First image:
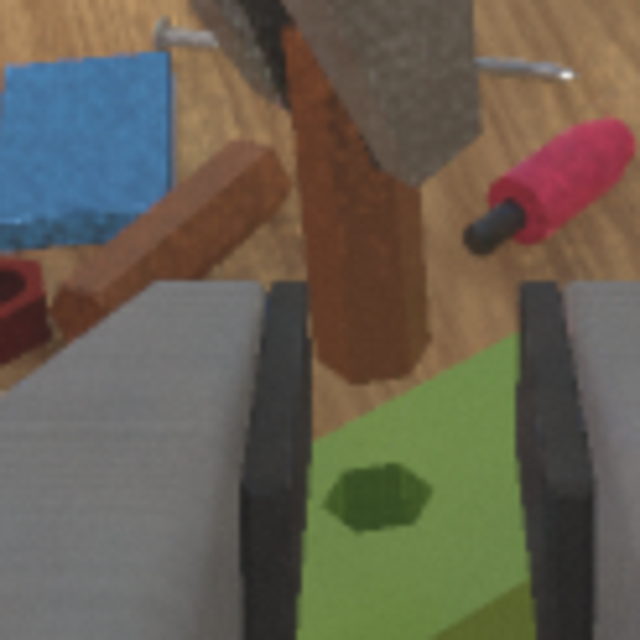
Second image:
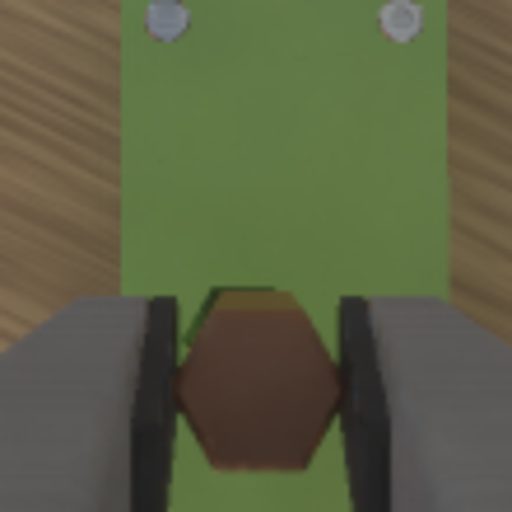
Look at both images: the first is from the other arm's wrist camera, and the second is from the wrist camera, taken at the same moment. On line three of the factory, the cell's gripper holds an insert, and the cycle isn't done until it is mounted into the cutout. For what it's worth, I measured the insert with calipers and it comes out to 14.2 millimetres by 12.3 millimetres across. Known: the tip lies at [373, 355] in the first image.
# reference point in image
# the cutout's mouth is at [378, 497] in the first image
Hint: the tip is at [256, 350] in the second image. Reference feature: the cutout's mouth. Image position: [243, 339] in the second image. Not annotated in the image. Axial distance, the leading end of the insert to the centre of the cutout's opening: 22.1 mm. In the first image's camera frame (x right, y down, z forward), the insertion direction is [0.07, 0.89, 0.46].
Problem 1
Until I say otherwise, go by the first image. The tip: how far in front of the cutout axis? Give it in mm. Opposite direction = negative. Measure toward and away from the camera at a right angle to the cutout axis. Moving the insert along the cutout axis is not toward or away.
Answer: 1.0

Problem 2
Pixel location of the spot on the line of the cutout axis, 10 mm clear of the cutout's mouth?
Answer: [372, 432]

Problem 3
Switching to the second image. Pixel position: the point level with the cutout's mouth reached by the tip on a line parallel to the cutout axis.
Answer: [255, 337]

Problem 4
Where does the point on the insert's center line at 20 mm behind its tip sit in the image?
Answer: [257, 364]

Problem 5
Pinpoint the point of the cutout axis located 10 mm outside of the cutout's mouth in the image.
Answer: [242, 345]

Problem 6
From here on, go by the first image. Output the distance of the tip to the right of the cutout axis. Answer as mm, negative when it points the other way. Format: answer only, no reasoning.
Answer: 1.0

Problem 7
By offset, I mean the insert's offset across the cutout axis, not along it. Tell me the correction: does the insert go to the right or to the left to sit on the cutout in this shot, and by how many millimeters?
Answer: To the left, 1.0 millimeters

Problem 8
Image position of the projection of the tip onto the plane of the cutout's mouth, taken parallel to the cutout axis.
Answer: [386, 501]

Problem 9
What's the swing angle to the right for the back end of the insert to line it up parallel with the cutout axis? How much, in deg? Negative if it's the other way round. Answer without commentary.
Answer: 0

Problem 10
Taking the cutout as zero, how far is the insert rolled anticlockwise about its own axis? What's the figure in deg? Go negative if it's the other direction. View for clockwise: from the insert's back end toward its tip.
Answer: 0

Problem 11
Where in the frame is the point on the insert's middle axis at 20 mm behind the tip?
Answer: [361, 215]

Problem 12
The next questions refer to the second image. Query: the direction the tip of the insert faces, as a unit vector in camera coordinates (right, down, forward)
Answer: [0.00, 0.08, 1.00]
